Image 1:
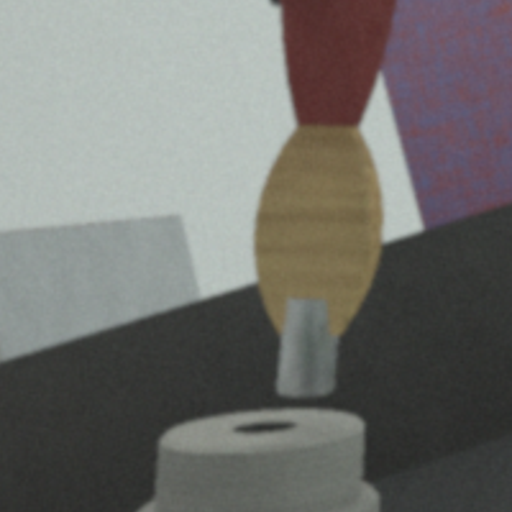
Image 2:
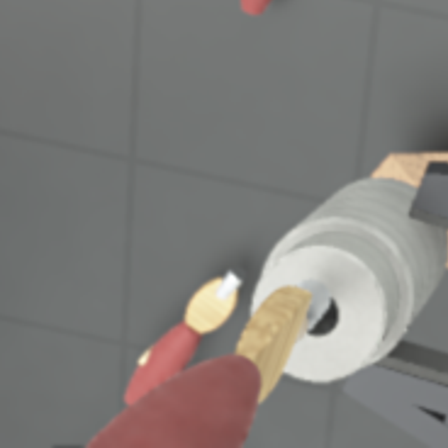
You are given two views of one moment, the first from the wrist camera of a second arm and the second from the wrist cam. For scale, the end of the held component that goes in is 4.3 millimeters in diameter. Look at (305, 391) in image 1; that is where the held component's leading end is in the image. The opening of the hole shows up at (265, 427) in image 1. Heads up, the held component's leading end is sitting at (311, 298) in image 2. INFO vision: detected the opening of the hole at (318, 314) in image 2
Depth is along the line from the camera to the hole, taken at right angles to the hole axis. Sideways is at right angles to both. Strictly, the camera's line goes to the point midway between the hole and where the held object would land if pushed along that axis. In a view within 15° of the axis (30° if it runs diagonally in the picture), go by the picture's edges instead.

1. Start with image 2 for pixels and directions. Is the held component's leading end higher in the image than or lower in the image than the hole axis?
higher
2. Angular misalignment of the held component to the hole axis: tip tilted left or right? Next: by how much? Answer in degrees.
left, 2°
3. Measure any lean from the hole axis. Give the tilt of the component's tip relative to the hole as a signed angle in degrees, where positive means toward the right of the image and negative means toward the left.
-2°
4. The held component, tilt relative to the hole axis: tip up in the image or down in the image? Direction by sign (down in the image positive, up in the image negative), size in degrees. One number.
1
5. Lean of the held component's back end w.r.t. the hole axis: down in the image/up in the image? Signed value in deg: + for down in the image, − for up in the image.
-1
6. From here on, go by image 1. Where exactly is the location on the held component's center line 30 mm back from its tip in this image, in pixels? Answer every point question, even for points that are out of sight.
(336, 30)
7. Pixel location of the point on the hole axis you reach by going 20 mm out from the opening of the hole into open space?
(281, 179)
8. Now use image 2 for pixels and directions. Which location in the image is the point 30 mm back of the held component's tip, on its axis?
(195, 423)
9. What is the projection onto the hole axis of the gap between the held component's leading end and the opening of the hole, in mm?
2.7 mm
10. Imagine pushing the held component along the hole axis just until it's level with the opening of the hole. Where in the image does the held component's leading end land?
(319, 289)
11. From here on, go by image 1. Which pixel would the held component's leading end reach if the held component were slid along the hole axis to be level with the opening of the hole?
(303, 424)
